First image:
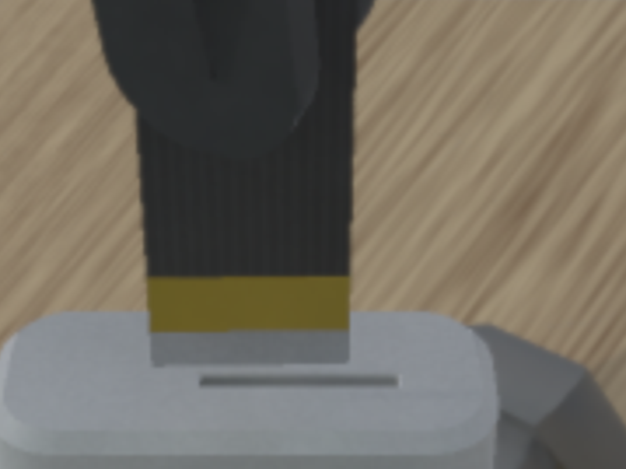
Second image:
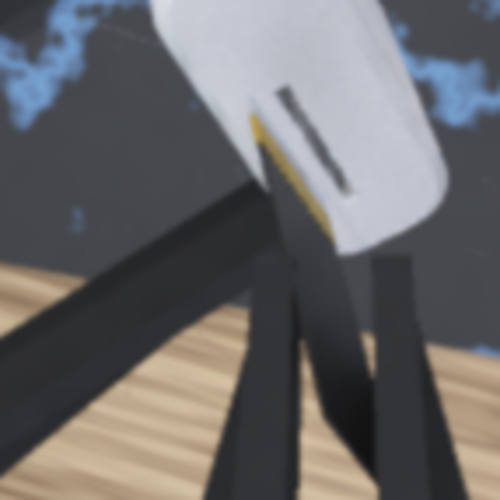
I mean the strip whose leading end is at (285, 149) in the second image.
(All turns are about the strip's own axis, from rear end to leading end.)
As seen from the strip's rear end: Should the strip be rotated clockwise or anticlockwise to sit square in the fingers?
clockwise

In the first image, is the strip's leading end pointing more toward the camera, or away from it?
away

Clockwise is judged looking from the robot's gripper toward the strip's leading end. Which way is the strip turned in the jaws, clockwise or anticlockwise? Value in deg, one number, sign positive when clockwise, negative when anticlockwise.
-26
